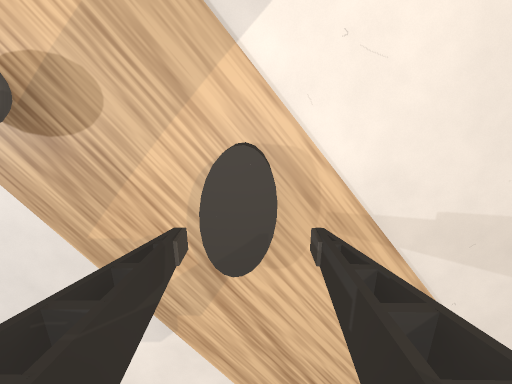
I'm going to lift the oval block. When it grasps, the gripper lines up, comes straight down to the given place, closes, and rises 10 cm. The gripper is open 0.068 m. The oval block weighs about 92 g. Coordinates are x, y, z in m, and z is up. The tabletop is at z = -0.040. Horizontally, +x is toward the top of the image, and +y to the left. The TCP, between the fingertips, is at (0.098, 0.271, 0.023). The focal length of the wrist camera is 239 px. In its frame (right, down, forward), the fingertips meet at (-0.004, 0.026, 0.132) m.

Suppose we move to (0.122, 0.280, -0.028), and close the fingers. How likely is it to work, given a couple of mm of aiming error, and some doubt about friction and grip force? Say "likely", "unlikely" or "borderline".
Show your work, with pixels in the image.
Open fingertips: (192, 176) and (285, 176)
Their height above the table: 0.012 m
Way in: clear.
The fingers overlap it by 0.011 m from their tips.
Width at the pads: 0.050 m
Once gripped, the pads press on it about 15° from head-on.
Weight: about 92 g
Center of mass: (239, 211), 0.027 m horizontally from the middle of where it's gripped
The pads can hold that.
Answer: likely

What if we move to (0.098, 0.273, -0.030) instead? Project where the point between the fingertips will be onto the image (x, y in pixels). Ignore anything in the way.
(248, 206)

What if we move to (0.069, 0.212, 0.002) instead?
(338, 263)

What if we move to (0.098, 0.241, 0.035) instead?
(305, 250)

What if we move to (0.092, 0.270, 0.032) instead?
(248, 257)

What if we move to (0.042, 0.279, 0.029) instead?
(234, 328)

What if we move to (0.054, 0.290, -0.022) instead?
(227, 262)

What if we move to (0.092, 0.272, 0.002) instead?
(248, 231)

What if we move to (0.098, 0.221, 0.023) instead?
(338, 239)
